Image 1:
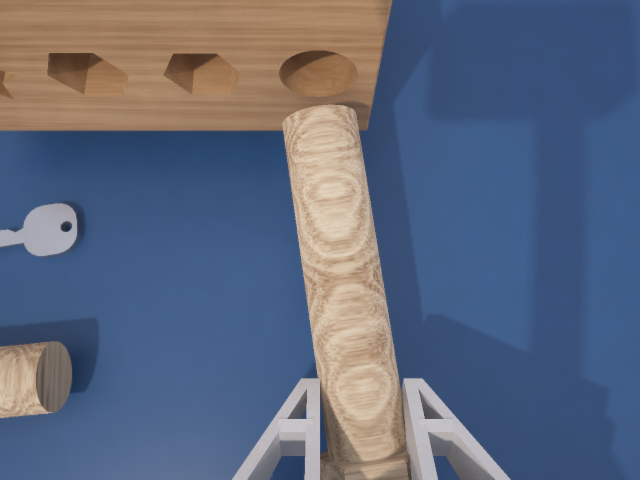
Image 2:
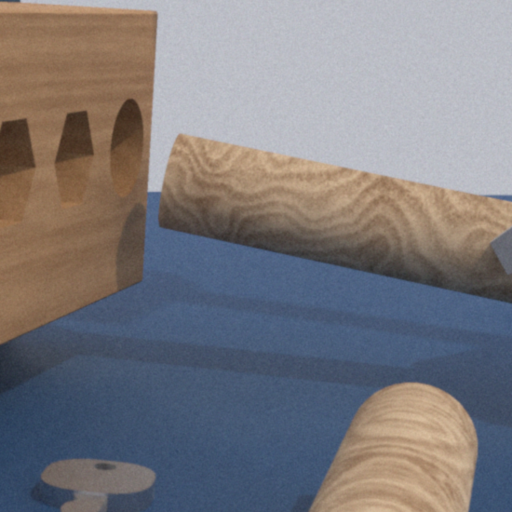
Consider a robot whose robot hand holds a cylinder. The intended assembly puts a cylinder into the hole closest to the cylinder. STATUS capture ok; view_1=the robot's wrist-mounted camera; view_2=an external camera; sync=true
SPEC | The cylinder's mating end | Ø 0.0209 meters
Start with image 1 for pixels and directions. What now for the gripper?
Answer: Swing the cylinder's back end 8° to the left and 8° nearer to the camera, pivoting on its tip. Move the cylinder 6 mm nearer to the camera. Then guide it straight in.
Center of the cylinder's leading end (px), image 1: [319, 120]
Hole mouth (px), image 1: [318, 75]
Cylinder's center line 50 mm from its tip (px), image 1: [346, 298]
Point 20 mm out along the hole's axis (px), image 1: [318, 142]
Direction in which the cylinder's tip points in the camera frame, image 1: [-0.14, -0.98, 0.13]
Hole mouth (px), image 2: [127, 147]
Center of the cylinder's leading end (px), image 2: [170, 180]
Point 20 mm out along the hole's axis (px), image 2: [215, 155]
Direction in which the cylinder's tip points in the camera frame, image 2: [-0.96, -0.21, 0.16]
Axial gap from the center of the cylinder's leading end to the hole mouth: 10 mm
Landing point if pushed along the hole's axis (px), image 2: [126, 176]
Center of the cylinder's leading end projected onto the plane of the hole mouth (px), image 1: [319, 88]
